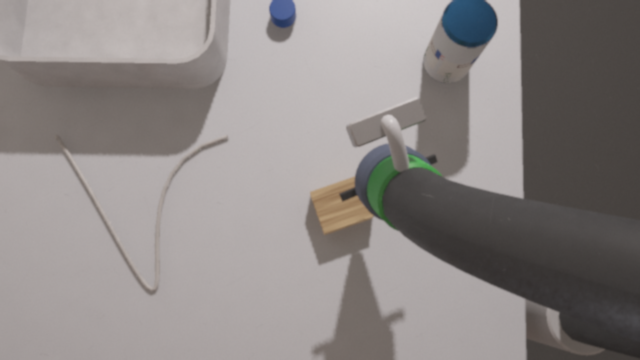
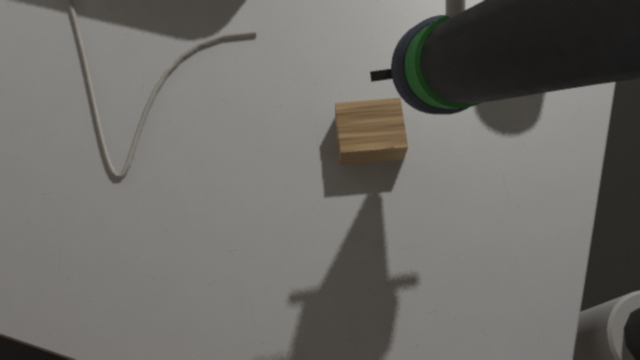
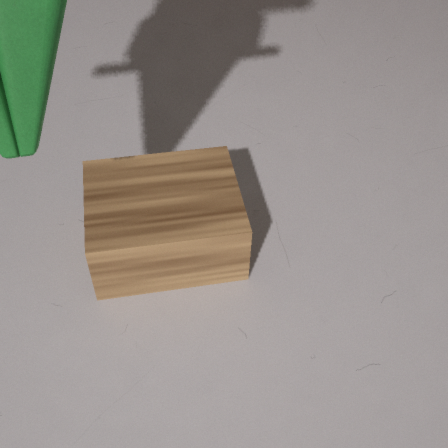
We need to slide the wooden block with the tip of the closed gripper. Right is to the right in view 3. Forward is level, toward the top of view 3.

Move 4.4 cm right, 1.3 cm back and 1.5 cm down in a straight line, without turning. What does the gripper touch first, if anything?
Nothing
